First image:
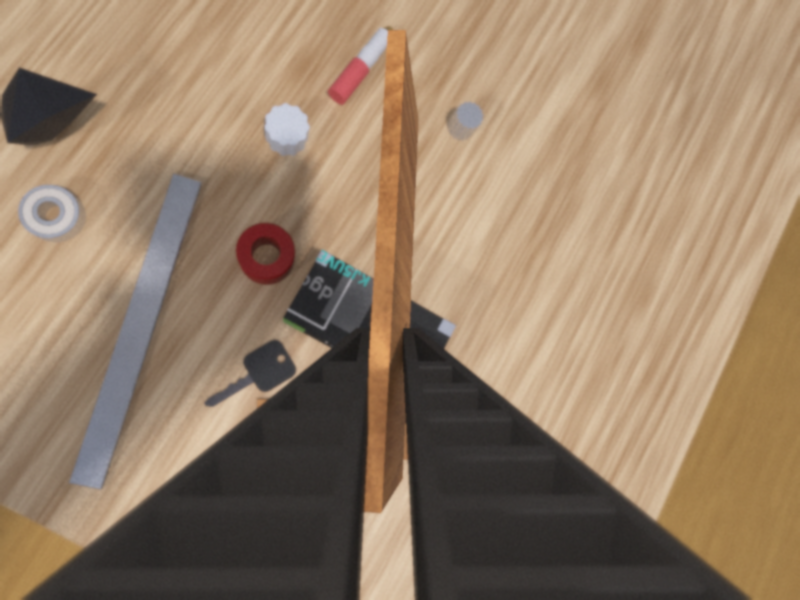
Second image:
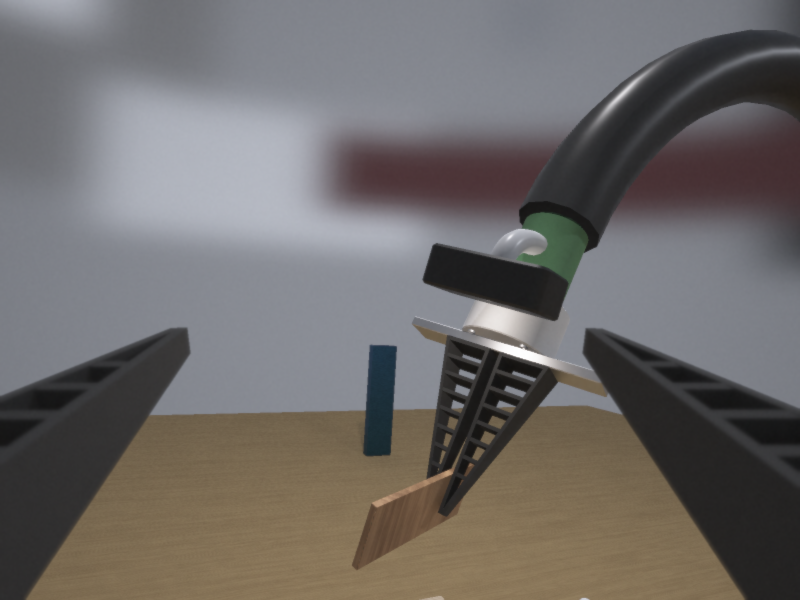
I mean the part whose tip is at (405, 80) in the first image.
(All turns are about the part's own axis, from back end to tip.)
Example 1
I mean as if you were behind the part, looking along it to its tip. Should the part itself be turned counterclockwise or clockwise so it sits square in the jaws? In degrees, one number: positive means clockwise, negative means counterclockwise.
7
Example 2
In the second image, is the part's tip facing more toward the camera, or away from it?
toward
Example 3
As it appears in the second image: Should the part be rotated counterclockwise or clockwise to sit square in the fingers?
counterclockwise
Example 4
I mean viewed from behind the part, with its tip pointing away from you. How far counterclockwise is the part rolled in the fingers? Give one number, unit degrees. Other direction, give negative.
7
